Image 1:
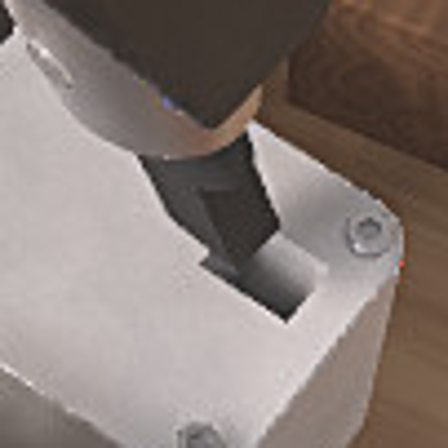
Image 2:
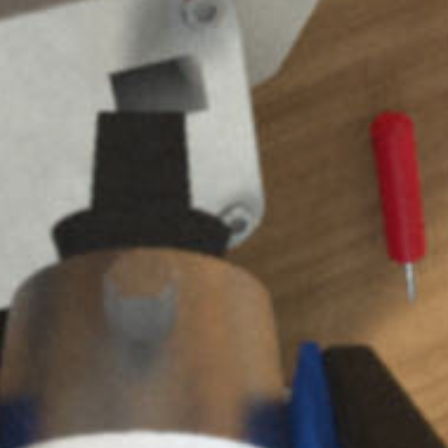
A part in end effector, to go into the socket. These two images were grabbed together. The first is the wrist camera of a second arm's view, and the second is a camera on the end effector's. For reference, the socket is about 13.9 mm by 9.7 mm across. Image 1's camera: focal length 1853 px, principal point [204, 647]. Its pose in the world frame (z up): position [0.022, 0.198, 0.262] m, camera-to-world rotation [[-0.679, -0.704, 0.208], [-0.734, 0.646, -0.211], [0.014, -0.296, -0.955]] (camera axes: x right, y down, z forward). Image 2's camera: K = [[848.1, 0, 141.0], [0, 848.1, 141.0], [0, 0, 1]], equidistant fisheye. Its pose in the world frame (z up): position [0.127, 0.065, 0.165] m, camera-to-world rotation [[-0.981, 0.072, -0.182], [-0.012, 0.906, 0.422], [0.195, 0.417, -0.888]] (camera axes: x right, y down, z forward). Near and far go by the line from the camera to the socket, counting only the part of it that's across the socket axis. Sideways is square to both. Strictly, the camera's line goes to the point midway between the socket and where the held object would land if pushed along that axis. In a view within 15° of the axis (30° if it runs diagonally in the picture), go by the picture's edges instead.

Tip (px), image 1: [226, 224]
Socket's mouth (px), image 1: [264, 266]
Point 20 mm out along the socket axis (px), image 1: [272, 182]
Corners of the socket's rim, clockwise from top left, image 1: [242, 211], [330, 268], [287, 323], [198, 264]
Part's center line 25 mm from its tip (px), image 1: [172, 111]
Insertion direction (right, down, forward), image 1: [-0.01, 0.30, 0.96]
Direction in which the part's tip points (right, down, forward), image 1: [0.25, 0.30, 0.92]
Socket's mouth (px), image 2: [159, 92]
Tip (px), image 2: [141, 133]
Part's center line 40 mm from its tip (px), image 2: [140, 354]
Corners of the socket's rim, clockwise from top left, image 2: [108, 73], [199, 51], [209, 109], [120, 132]
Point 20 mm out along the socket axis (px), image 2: [193, 149]
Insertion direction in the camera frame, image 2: [-0.19, -0.42, 0.89]
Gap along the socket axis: 0.0080 m
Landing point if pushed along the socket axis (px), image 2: [130, 111]
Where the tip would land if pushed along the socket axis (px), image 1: [224, 257]
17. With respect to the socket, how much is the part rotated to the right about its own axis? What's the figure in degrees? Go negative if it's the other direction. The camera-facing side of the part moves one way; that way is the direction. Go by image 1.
-9
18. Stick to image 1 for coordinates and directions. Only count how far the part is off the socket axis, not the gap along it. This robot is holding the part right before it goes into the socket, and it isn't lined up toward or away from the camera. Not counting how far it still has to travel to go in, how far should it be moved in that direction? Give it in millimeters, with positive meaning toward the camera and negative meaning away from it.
+0.9 mm
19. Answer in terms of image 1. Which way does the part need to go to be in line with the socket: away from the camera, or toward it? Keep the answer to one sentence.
It needs to go toward the camera.
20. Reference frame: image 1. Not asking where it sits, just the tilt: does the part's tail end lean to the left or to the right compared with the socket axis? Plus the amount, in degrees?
Left, 15°
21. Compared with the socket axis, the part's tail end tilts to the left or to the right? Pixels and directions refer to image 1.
Left
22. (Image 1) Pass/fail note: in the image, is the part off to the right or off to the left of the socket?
Off to the left
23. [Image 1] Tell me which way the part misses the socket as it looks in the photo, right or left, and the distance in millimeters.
Left, 5.2 millimeters
